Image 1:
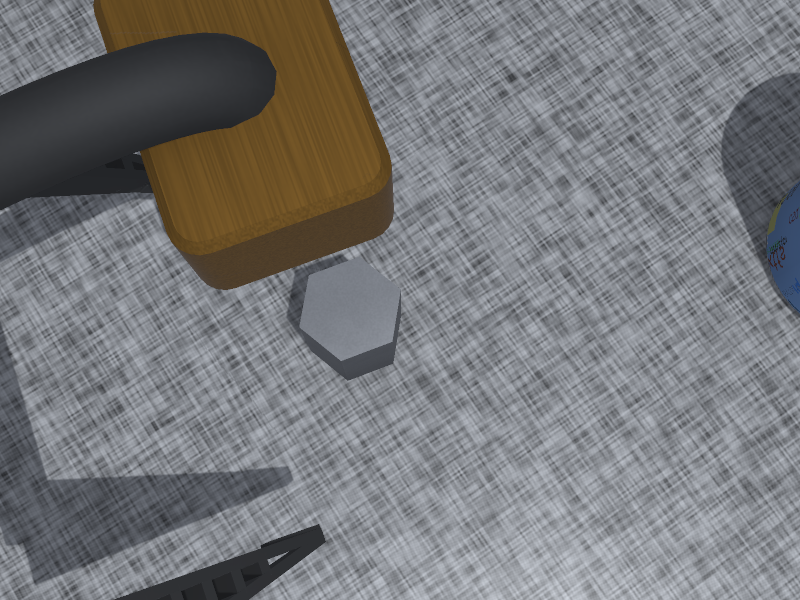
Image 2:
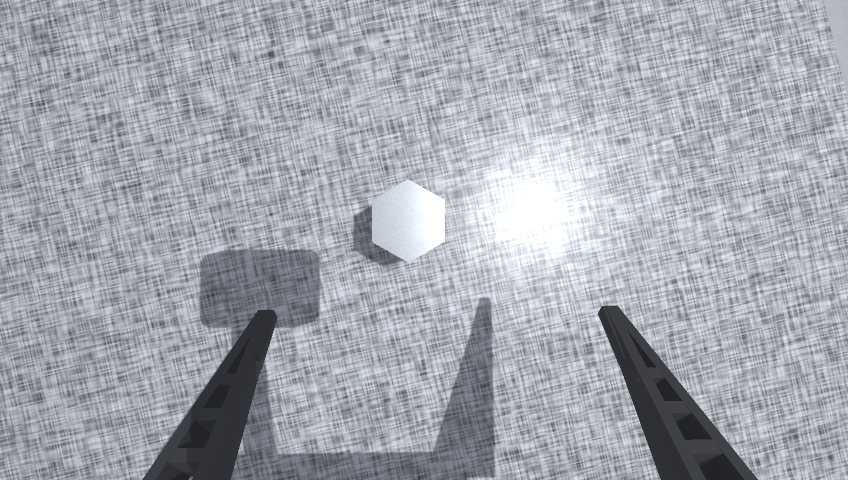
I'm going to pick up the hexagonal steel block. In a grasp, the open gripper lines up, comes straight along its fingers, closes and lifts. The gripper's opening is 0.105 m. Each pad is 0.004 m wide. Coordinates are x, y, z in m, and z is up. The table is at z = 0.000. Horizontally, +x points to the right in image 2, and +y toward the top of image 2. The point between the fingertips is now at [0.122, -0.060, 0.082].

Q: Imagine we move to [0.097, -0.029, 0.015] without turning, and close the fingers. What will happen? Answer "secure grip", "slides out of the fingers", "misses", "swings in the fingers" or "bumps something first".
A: secure grip

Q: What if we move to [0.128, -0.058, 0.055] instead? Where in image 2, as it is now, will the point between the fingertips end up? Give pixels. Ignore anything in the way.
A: [451, 295]

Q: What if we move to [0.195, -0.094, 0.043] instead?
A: [603, 374]
